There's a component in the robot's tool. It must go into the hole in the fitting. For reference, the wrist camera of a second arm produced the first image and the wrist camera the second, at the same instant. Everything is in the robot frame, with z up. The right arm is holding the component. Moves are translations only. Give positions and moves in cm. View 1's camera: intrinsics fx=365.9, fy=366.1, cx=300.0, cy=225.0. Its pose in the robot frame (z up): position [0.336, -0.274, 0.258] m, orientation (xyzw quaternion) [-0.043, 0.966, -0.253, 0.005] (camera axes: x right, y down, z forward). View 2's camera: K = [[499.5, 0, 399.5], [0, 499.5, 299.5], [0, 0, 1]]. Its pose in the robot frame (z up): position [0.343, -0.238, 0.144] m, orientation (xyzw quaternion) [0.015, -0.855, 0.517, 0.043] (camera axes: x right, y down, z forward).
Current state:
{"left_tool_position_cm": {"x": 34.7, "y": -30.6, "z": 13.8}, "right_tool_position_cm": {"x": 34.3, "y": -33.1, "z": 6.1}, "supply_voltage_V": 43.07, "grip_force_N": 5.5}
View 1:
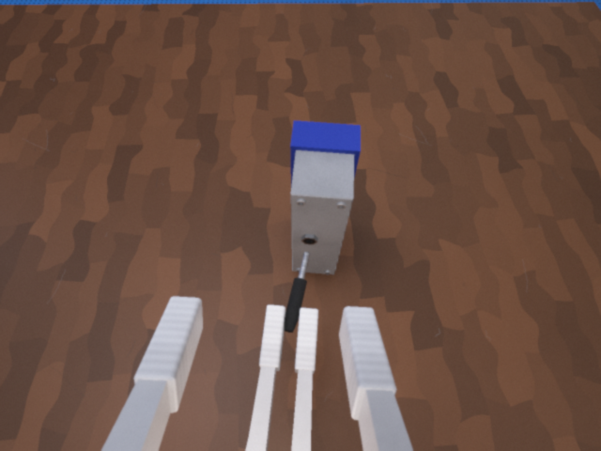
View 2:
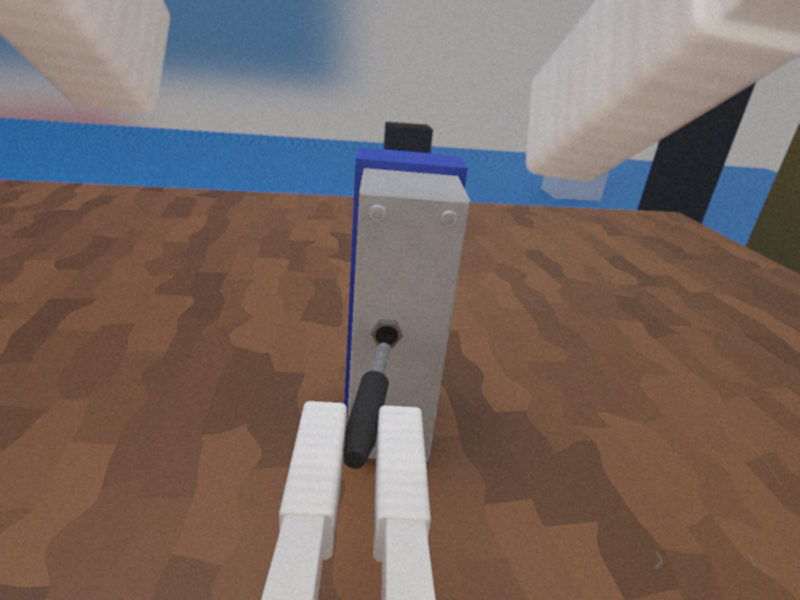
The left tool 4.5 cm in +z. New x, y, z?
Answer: {"x": 34.7, "y": -30.6, "z": 18.3}
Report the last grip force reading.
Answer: 5.5 N
